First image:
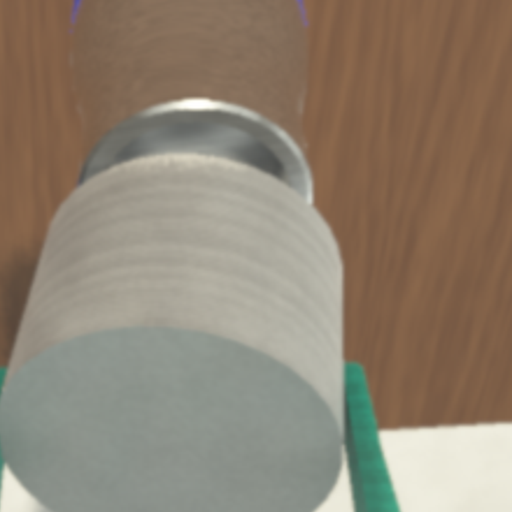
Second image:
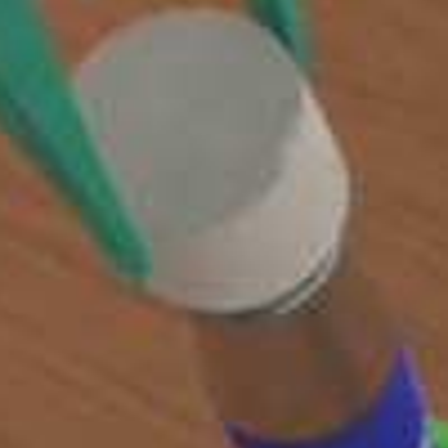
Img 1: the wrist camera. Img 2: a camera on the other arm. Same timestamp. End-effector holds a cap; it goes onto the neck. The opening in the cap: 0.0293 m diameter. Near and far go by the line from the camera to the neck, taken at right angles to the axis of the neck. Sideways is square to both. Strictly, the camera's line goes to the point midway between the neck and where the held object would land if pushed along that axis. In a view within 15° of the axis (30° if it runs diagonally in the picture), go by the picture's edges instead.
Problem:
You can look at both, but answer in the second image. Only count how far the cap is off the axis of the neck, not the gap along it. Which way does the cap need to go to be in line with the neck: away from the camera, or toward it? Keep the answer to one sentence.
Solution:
It needs to go away from the camera.

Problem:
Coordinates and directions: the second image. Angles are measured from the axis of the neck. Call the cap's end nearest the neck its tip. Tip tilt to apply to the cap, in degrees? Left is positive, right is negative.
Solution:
+5°

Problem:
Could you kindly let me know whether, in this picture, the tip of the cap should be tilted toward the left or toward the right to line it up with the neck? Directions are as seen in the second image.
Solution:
The tip should be tilted toward the left.

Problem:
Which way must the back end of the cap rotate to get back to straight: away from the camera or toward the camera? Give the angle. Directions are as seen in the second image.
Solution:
Away from the camera, 4°
